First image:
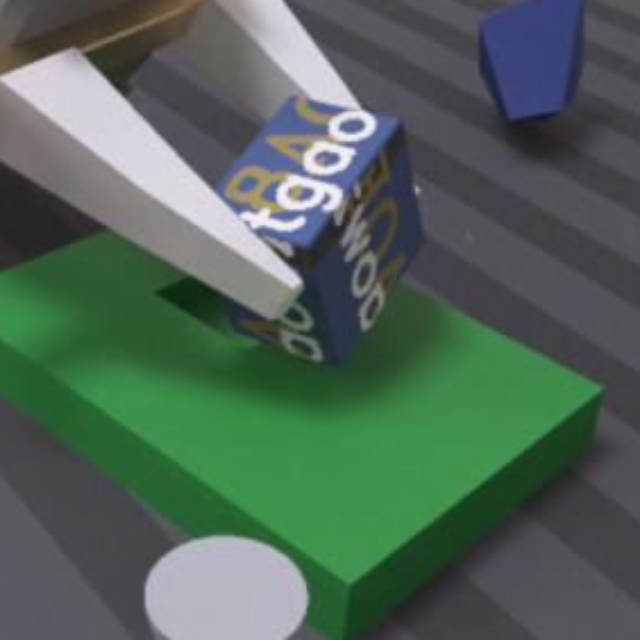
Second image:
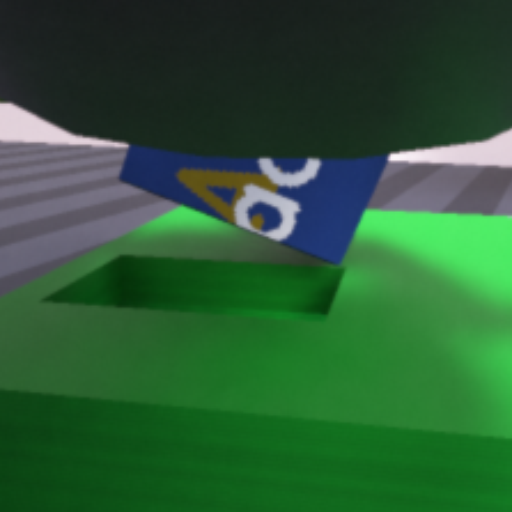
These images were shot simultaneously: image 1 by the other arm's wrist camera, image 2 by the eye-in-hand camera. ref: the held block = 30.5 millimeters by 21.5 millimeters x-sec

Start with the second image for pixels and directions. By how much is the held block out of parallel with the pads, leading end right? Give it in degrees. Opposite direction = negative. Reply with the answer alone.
-21
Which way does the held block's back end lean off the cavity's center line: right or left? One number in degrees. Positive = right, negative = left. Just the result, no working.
+21
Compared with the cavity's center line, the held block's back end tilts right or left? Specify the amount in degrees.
right, 21 degrees
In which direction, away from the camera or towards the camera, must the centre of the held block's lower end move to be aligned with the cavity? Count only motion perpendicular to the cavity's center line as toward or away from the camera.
towards
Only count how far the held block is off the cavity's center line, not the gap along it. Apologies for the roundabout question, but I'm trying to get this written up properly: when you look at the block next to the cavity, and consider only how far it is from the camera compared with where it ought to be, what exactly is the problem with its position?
It's too far from the camera
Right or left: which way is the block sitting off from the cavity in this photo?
right
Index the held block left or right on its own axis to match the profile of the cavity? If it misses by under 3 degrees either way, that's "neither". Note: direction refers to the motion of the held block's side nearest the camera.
left
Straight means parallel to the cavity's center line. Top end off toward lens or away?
toward
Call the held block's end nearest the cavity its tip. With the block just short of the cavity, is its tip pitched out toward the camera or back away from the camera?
Back away from the camera
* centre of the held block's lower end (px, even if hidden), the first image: (331, 287)
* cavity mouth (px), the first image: (263, 288)
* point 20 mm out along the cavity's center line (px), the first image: (271, 191)
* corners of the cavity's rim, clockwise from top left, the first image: (153, 292), (277, 235), (369, 283), (246, 349)
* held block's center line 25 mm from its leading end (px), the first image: (303, 183)
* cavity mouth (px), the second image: (207, 283)
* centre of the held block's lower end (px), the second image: (236, 204)
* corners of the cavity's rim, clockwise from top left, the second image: (38, 301), (121, 254), (346, 267), (324, 322)
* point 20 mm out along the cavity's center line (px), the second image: (204, 119)
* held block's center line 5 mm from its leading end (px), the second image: (249, 172)
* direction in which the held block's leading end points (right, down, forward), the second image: [-0.38, 0.87, 0.33]
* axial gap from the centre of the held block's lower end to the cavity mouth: 7.5 mm
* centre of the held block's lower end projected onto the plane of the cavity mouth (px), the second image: (236, 255)
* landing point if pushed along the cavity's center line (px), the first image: (327, 324)
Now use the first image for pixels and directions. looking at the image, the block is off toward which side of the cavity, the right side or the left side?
the right side
